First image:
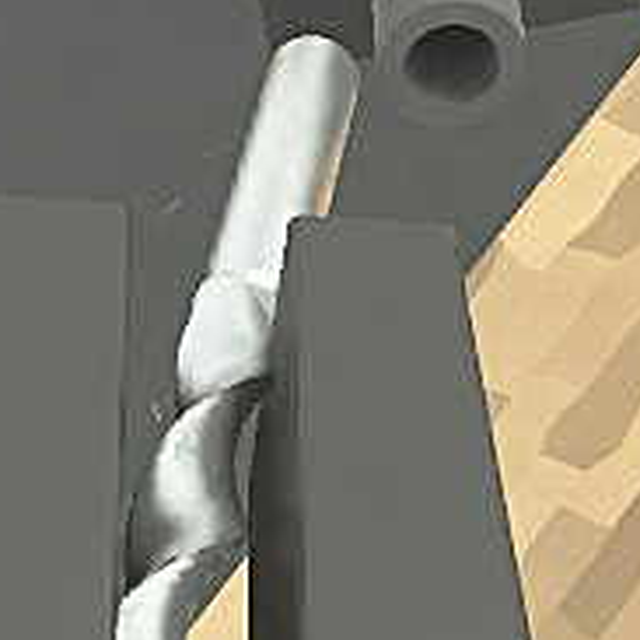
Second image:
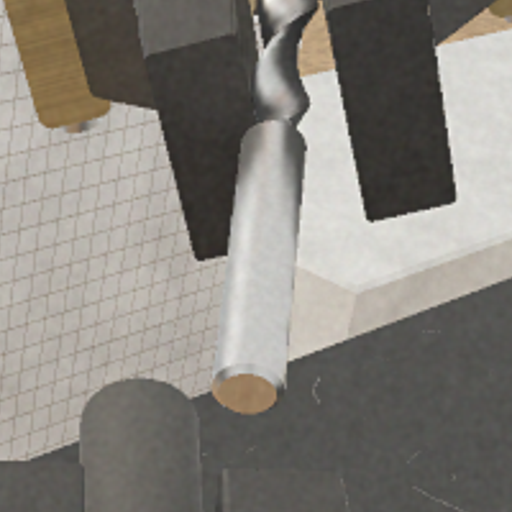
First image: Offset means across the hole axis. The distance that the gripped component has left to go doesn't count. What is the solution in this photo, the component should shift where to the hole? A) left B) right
B
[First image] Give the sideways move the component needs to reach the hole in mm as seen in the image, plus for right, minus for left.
+8.1 mm
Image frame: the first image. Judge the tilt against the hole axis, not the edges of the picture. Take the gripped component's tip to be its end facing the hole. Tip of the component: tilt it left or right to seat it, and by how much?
Left by 7°
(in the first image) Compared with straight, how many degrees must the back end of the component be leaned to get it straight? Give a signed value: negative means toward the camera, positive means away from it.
+8°
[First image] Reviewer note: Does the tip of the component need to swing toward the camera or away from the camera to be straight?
The tip needs to swing 8° toward the camera.
